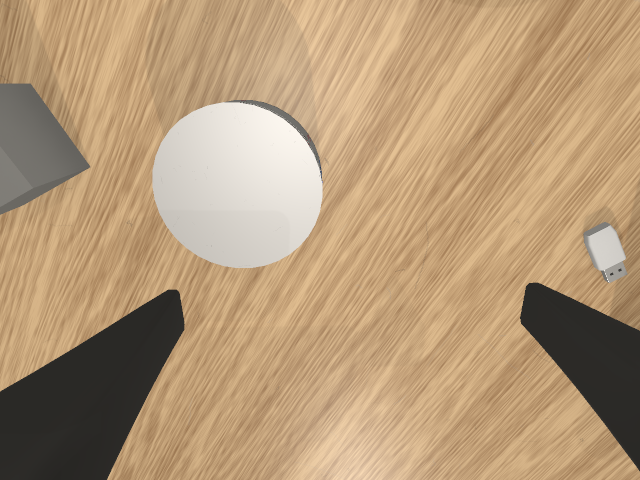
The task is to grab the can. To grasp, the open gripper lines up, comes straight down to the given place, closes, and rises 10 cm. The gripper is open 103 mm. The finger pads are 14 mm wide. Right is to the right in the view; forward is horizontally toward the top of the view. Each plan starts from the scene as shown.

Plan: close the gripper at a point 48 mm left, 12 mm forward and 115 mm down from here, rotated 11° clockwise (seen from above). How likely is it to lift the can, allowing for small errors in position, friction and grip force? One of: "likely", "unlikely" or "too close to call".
likely

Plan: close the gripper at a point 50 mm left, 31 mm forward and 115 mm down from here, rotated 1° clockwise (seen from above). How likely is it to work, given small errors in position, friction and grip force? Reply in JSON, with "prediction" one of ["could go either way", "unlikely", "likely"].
{"prediction": "likely"}

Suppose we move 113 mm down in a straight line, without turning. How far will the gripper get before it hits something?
About 92 mm

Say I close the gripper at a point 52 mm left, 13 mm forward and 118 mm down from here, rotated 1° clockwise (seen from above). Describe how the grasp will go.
It's held firmly, and lifts cleanly.

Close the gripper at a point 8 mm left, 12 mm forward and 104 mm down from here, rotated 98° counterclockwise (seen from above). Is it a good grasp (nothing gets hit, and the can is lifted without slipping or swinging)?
No

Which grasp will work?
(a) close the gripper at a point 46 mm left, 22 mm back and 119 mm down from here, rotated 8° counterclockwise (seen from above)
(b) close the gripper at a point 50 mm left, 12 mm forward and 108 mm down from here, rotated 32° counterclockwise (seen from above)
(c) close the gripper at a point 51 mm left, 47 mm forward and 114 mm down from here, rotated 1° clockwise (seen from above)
(b)

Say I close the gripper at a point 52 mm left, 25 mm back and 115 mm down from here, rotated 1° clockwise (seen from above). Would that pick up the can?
No.

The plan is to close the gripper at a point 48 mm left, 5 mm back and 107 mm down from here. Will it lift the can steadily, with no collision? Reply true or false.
true
